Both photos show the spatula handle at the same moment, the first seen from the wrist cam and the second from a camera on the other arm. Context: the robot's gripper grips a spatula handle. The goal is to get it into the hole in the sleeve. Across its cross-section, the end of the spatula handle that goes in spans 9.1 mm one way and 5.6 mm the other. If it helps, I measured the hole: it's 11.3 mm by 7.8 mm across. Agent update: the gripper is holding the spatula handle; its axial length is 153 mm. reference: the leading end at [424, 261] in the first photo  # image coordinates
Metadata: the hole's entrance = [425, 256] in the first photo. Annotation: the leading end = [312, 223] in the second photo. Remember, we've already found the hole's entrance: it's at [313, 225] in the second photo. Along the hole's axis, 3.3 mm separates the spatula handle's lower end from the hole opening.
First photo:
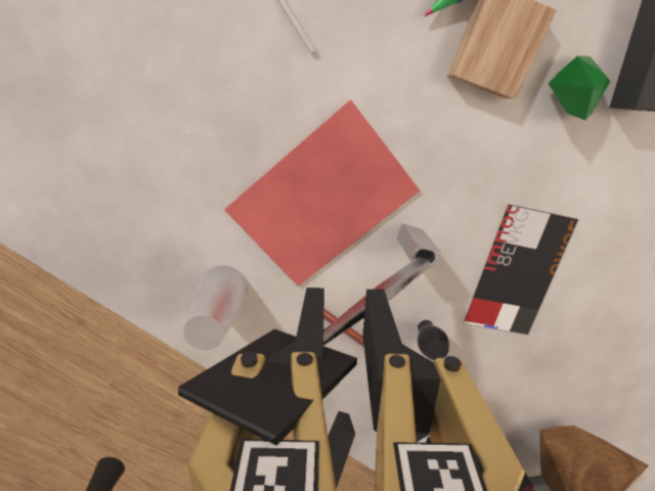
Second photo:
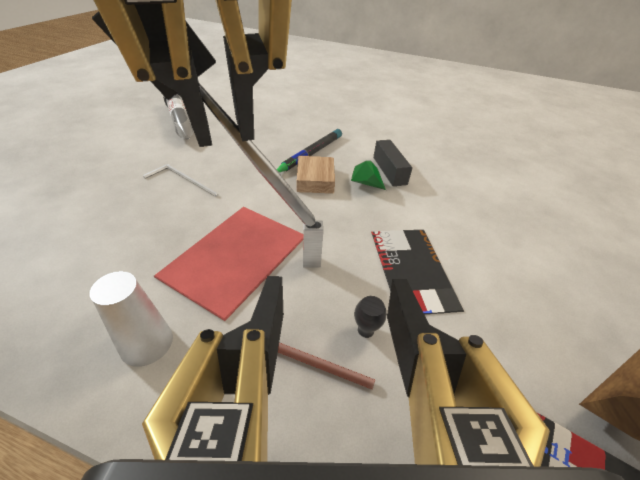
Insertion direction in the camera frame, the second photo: [-0.06, 0.72, 0.70]
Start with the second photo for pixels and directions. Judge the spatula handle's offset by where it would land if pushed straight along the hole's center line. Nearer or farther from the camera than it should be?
nearer
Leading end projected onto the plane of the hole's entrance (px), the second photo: [312, 227]
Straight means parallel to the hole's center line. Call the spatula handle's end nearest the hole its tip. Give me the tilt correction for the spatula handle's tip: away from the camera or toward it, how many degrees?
Toward the camera, 5.5°
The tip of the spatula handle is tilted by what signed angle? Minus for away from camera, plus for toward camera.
-5.5°
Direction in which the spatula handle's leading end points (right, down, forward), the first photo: [0.50, -0.20, 0.84]
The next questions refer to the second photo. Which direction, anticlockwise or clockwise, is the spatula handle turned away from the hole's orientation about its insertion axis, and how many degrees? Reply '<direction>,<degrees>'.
anticlockwise,14.3
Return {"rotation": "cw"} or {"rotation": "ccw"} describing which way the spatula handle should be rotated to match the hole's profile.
{"rotation": "cw"}
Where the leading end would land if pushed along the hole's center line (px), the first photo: [422, 259]
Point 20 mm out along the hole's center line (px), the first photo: [436, 271]
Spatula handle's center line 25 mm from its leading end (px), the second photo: [292, 200]
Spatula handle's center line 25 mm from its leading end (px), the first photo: [408, 273]
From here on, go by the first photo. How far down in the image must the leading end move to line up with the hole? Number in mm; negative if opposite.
-1.9
